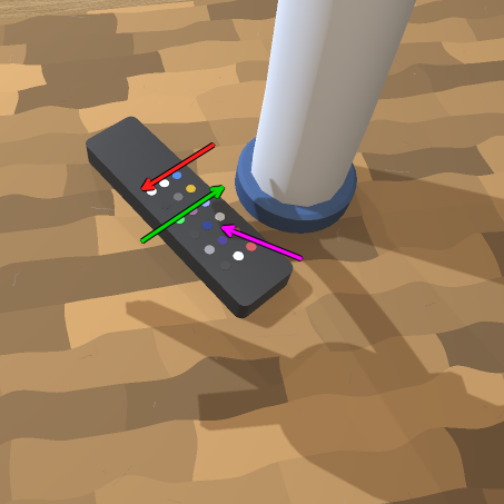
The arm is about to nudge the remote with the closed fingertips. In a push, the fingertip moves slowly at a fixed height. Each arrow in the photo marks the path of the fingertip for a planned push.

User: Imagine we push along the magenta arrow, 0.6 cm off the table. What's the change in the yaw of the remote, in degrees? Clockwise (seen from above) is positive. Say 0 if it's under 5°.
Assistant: 11
